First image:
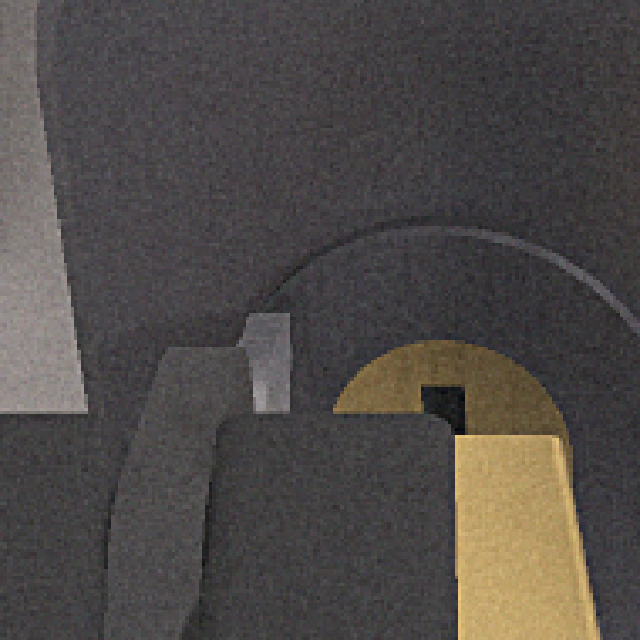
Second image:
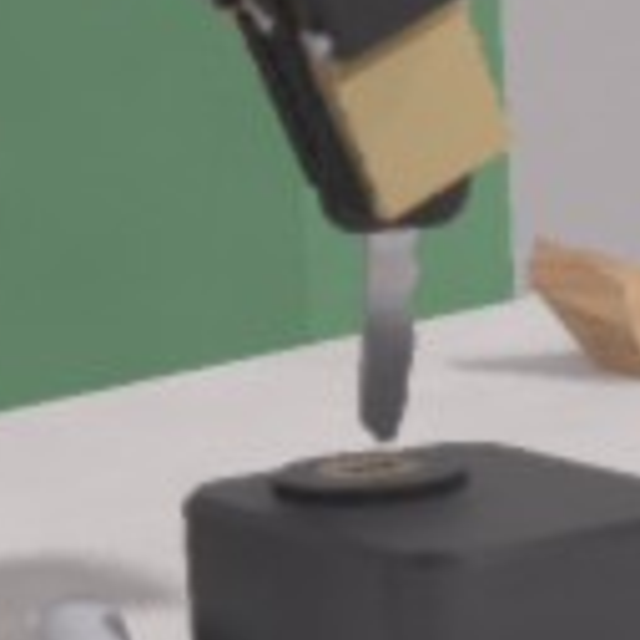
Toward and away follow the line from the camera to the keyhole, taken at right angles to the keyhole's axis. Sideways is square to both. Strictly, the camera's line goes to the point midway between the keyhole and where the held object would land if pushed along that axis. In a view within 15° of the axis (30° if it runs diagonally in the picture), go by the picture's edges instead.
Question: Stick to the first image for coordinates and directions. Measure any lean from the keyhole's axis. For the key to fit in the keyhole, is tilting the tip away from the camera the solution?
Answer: No
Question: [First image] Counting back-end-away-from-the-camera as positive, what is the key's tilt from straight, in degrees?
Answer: -5 degrees
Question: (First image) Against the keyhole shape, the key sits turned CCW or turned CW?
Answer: CW
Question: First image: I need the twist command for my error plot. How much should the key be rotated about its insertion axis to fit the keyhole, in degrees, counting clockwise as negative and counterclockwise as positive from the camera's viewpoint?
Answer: 4°
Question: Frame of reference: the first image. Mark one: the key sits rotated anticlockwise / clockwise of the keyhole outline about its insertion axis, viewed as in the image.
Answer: clockwise
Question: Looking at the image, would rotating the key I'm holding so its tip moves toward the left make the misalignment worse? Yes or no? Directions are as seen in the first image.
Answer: Yes
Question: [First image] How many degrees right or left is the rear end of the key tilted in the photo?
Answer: 8° right.
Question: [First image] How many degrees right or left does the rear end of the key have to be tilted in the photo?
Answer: 8° left.
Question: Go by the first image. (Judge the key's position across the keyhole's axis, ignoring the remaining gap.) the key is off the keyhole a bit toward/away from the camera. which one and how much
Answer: toward, 2.1 mm
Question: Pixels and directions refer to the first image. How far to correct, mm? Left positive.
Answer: -11.8 mm
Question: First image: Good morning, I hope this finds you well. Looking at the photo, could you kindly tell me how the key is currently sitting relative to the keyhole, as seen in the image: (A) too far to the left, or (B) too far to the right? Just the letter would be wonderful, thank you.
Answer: A
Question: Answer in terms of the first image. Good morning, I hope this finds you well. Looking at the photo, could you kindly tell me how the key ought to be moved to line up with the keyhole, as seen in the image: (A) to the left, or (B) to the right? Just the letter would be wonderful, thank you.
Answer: B
